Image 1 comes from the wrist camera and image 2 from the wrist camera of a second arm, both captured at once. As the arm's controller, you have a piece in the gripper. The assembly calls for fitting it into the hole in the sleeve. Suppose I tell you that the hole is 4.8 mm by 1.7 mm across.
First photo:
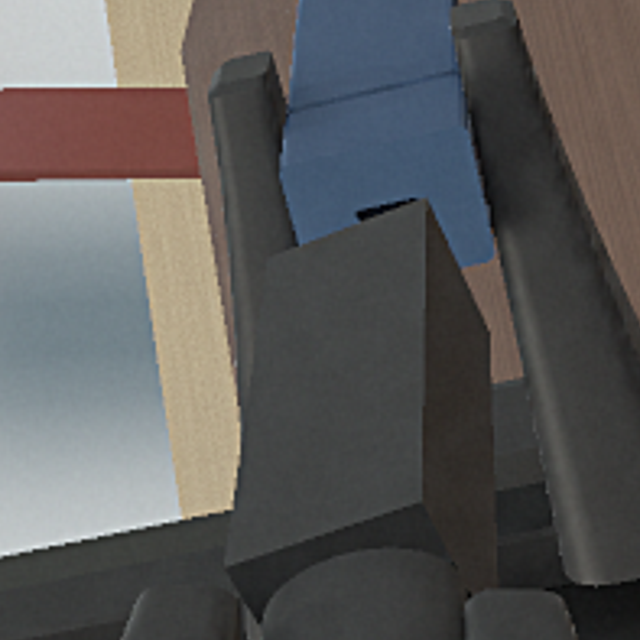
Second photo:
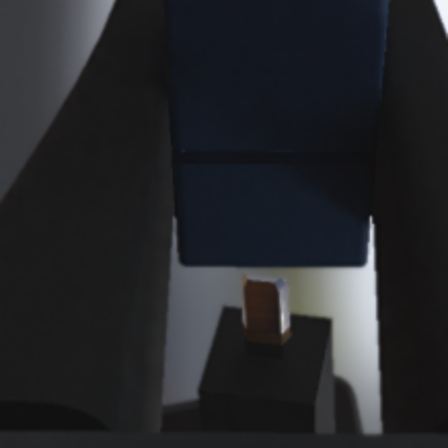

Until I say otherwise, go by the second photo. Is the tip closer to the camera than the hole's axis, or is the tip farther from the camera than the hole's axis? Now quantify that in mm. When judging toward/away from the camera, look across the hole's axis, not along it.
farther, 5 mm
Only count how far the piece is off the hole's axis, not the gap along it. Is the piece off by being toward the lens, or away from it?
Away from the lens, 5 mm.
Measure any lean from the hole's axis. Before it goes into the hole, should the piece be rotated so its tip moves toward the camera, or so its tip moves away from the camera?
It should be rotated so its tip moves toward the camera.
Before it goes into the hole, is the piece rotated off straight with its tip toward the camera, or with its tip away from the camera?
It's rotated with its tip away from the camera.
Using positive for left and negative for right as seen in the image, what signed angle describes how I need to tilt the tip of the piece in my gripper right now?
-2.6°
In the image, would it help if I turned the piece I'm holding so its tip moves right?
Yes
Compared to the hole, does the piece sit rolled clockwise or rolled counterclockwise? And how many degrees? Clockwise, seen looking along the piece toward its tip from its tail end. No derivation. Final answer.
counterclockwise, 10.4°
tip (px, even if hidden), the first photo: [383, 220]
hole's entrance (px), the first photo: [388, 214]
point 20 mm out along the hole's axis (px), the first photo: [390, 337]
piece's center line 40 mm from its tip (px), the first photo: [363, 606]
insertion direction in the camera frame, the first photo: [0.01, -0.55, 0.83]
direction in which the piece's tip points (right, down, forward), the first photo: [0.04, -0.62, 0.78]
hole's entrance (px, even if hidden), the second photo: [273, 213]
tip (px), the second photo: [262, 277]
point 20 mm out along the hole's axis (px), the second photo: [271, 373]
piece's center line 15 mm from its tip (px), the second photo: [269, 392]
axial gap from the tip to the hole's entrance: 14 mm
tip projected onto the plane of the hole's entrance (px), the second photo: [262, 162]
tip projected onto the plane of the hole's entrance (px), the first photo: [383, 142]
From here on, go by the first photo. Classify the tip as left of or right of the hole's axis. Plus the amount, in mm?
0 mm
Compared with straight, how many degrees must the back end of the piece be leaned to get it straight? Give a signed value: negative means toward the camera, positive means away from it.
-4.9°
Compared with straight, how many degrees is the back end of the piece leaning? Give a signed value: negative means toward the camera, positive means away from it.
+4.9°
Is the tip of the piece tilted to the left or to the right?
The tip is tilted to the right.
